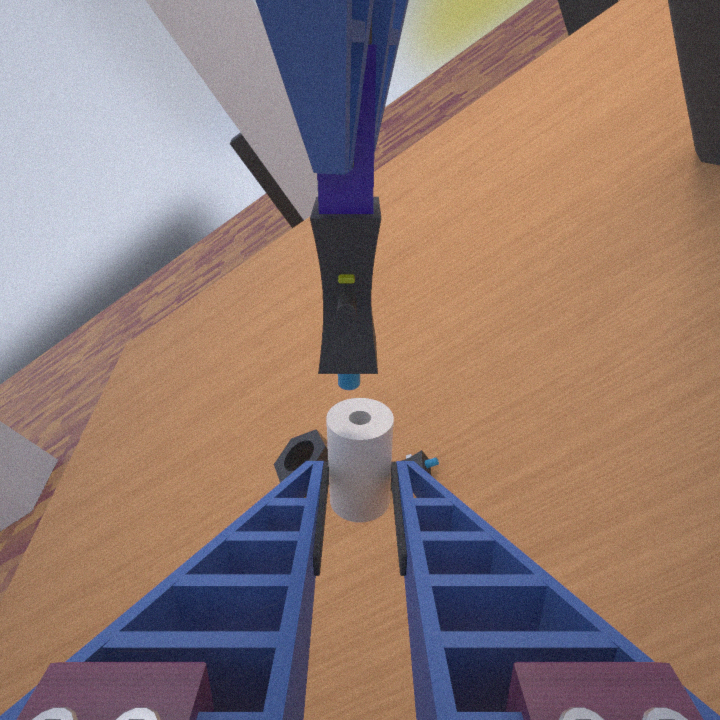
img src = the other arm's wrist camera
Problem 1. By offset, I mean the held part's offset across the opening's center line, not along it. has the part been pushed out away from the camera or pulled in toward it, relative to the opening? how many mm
pushed out away from the camera, 0.6 mm

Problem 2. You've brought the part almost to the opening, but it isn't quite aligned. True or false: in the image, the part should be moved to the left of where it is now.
False

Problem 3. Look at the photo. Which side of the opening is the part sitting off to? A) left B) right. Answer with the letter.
A

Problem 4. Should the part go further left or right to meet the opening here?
right
